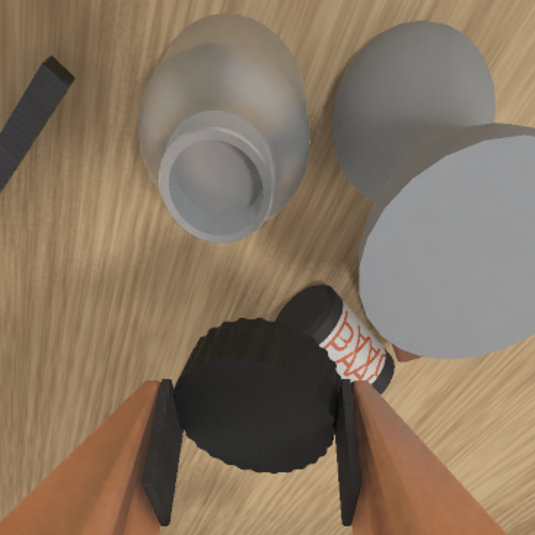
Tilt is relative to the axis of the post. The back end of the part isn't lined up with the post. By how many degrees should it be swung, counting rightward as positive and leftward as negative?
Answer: +11°
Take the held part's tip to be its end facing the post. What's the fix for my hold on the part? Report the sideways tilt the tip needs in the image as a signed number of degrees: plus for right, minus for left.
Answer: -11°
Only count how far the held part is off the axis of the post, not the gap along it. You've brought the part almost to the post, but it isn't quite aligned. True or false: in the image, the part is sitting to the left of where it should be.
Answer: False
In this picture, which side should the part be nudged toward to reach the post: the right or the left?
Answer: It should be nudged toward the left.
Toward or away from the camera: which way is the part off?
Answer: Away from the camera
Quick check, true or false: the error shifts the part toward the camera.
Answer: False
